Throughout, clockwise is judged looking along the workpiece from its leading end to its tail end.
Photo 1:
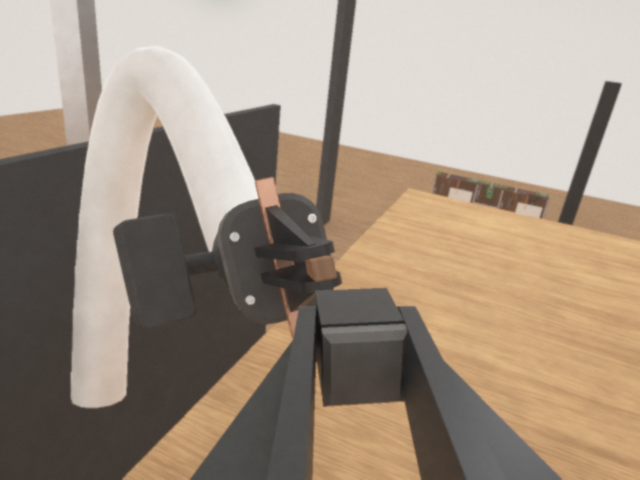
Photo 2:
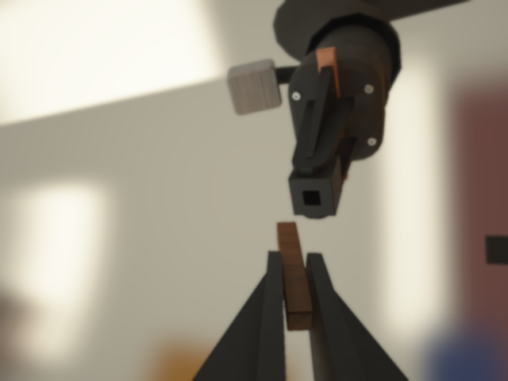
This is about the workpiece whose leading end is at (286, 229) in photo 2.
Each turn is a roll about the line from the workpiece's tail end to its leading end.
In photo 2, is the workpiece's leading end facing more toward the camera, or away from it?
away
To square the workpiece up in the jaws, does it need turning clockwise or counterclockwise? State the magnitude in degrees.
counterclockwise, 2 degrees
